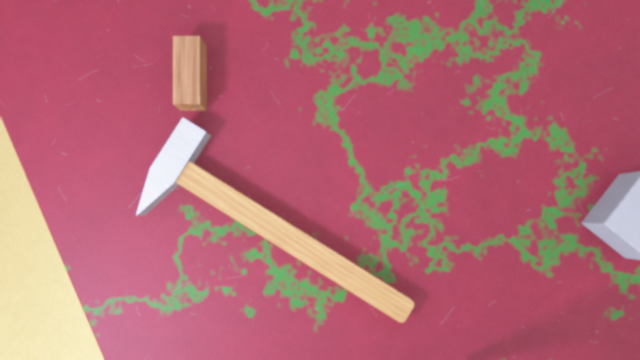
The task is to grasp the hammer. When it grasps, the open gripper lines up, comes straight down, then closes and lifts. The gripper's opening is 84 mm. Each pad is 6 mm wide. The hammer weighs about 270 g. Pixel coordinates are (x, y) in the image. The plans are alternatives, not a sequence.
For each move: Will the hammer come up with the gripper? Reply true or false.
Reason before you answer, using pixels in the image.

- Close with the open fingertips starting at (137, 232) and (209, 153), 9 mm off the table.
Way in: clear.
The fingers overlap it by 6 mm from their tips.
Width at the pads: 19 mm
Once gripped, the pads press on it about 5° from head-on.
Weight: about 270 g
Center of mass: (191, 173), 2 mm horizontally from the middle of where it's gripped
The pads can hold that.
Answer: true

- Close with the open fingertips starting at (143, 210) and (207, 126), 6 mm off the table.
Way in: a finger hits the hammer at (138, 213).
Answer: false
